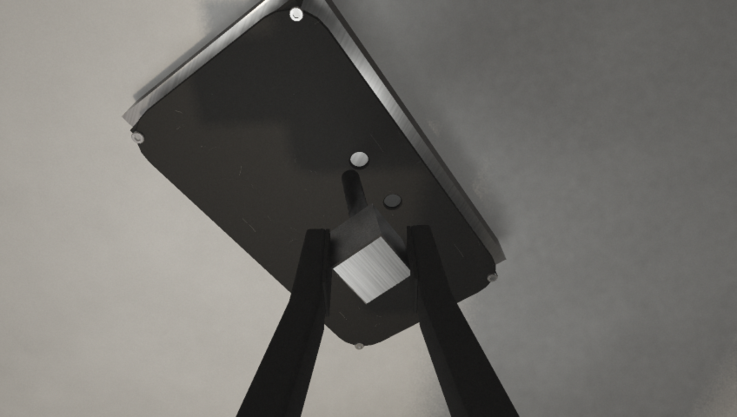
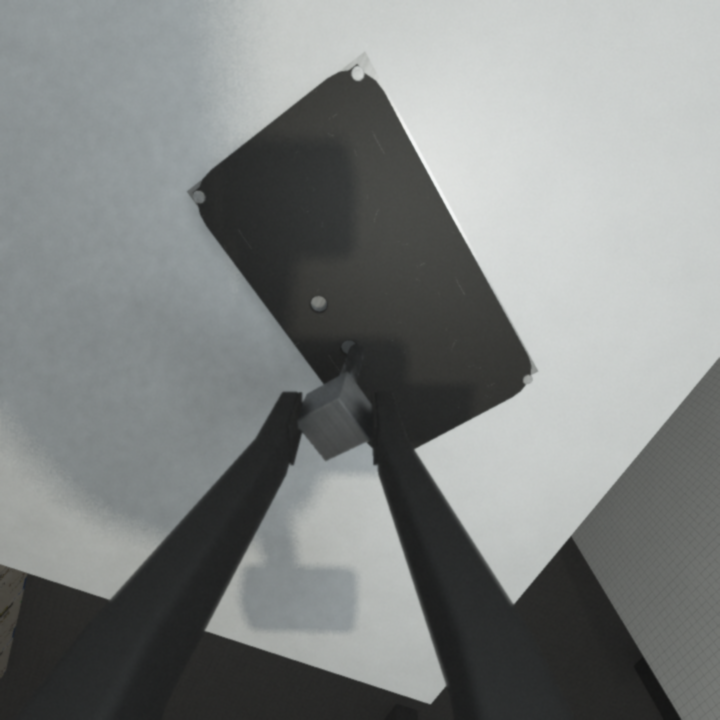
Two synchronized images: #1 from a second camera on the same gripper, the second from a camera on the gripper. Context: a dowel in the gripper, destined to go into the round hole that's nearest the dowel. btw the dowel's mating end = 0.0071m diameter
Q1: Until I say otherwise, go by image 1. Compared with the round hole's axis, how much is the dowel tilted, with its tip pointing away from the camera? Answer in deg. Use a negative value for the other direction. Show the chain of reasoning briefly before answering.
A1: Tip at [350, 177]
50 mm back along its center line: [367, 247]
If it were straight, that would be at [352, 258]
The difference has a component of 9.2 px closer to the camera
At about 2.6 px/mm, that's 9.2 / 2.6 = 3.5 mm
Its back end leans asin(3.5 / 50) = 4° that way, so its tip points farther from the camera
So: +4
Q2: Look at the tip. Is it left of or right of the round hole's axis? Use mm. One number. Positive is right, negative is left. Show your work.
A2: Tip at [350, 177], round hole at [359, 160]
Gap along the axis ≈ 9.5 mm
Pushed straight in, it lands at [349, 165]
Its miss has a component of 9.7 px left
Scale that way ≈ 2.47 px/mm
Offset = 9.7 / 2.47 = 3.9 mm
So: -3.9
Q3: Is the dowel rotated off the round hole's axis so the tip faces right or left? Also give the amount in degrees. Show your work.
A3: Tip at [350, 177]
50 mm back along its center line: [367, 247]
If it were straight, that would be at [352, 258]
The difference has a component of 15.9 px right
At about 3.29 px/mm, that's 15.9 / 3.29 = 4.8 mm
Its back end leans asin(4.8 / 50) = 6° that way, so its tip points left
So: Left, 6 degrees
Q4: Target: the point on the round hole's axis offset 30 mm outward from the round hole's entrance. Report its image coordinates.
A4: [361, 200]
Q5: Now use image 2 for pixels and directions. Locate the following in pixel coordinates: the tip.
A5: [356, 350]
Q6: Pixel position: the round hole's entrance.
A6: [349, 348]
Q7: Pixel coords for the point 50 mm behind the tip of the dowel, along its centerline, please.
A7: [338, 410]
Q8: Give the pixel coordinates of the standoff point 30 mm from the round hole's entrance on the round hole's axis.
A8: [345, 373]
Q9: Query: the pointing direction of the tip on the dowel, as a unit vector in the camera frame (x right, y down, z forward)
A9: [0.12, -0.42, 0.90]
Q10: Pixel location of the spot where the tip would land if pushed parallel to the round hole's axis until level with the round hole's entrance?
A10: [357, 343]
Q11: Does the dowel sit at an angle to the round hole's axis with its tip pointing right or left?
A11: Right
